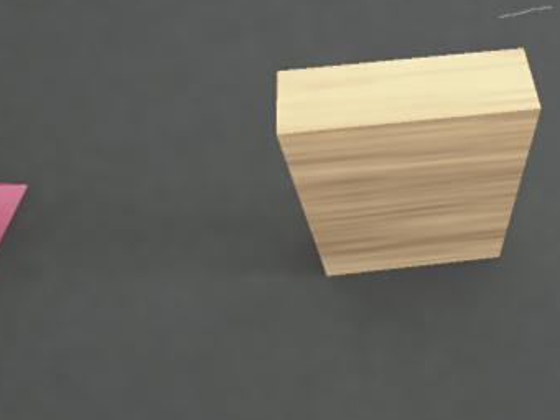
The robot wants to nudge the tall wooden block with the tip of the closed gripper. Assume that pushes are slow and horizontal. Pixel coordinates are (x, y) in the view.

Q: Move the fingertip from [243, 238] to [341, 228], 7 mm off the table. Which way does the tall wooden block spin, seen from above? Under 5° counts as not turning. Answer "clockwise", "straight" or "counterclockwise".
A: straight
